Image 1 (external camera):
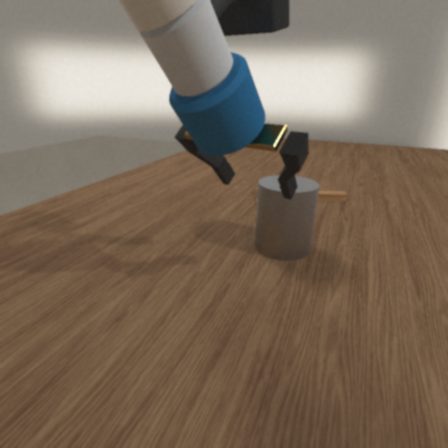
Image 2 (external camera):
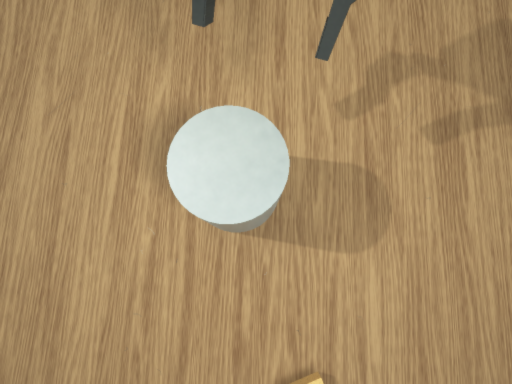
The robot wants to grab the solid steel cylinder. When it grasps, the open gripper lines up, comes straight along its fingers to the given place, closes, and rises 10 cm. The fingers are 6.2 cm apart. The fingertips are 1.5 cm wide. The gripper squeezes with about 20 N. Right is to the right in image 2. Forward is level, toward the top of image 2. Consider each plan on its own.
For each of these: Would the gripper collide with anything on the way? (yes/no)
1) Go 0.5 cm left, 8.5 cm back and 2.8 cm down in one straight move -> yes
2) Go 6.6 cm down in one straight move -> no
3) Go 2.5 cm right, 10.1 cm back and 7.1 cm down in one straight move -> yes
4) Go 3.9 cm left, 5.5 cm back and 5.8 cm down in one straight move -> yes
